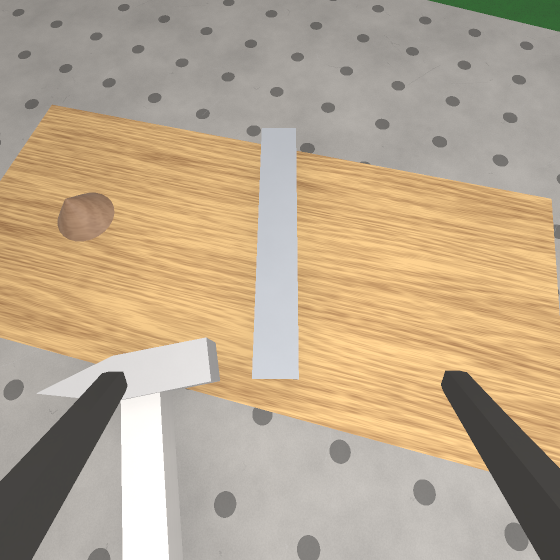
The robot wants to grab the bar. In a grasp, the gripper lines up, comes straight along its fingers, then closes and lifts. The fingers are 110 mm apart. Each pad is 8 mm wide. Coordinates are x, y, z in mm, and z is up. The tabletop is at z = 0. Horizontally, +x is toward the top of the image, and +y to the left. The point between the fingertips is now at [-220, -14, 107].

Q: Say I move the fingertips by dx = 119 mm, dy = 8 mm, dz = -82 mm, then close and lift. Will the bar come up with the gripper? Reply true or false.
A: false

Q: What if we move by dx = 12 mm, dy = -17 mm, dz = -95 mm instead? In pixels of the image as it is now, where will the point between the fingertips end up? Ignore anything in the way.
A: [309, 360]

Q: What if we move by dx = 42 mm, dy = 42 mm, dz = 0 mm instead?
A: [177, 265]

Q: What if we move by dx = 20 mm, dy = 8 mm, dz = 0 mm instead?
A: [262, 320]

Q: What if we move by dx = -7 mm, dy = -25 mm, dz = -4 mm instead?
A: [355, 399]

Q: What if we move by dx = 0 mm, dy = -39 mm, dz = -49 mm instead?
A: [359, 378]

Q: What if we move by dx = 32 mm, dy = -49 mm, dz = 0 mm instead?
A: [412, 290]

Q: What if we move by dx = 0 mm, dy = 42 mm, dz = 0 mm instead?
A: [162, 378]

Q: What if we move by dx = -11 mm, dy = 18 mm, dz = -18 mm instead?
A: [238, 406]
